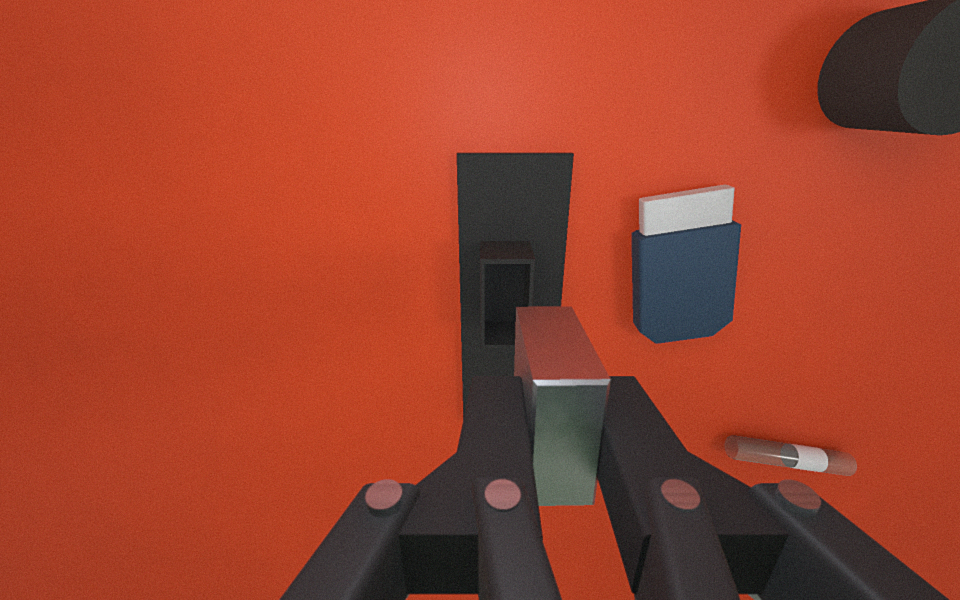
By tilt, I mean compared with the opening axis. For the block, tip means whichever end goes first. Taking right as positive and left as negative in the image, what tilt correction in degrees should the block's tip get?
2°

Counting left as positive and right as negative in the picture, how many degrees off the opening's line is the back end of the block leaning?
-2°

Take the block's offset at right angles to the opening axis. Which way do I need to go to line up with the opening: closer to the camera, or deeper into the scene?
Deeper into the scene.

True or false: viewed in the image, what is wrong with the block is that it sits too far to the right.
True

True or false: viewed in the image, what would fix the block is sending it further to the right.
False

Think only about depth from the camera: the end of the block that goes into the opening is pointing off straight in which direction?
Away from the camera

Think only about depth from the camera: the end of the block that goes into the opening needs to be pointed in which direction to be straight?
Toward the camera

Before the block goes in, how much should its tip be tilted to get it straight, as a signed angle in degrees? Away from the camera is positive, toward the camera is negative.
-3°
